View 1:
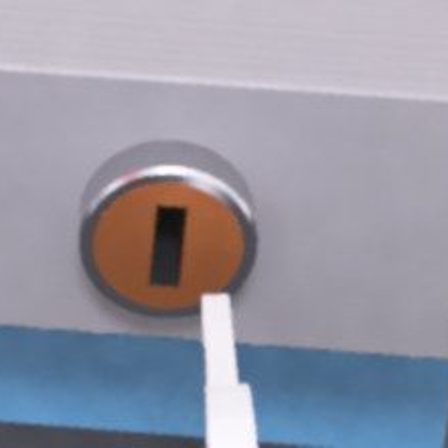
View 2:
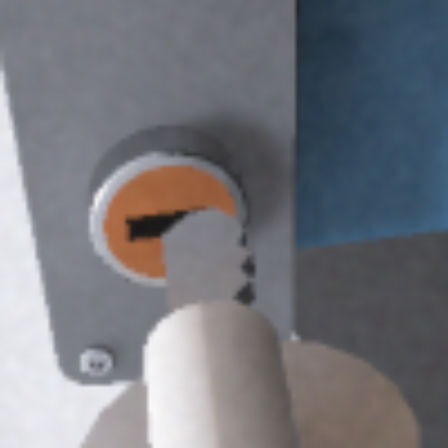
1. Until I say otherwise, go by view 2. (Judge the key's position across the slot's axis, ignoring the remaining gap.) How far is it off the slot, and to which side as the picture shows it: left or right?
4 mm to the right
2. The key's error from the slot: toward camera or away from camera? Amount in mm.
Toward camera, 4 mm.
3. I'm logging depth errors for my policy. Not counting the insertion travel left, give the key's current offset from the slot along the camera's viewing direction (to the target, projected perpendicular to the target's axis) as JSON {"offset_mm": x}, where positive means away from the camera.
{"offset_mm": -4}
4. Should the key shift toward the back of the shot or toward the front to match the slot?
Toward the back
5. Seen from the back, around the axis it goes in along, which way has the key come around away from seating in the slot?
Counterclockwise
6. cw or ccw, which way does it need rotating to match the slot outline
cw
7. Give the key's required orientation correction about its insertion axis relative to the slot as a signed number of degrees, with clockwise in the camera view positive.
8°
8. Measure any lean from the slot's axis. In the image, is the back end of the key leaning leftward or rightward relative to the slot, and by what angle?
Leftward, 2°
